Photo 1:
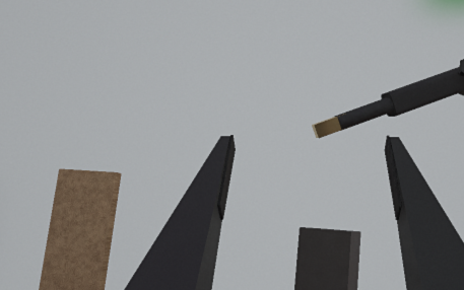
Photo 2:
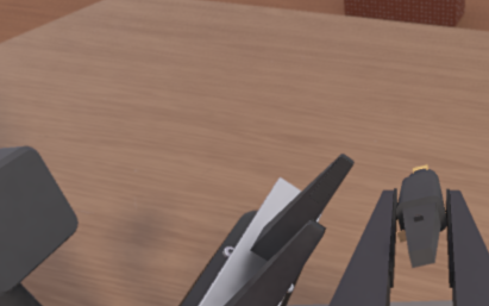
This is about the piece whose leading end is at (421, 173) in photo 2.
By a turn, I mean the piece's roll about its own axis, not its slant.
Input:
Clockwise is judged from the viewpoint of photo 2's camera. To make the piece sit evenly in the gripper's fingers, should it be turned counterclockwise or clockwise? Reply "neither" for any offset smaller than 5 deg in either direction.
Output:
clockwise
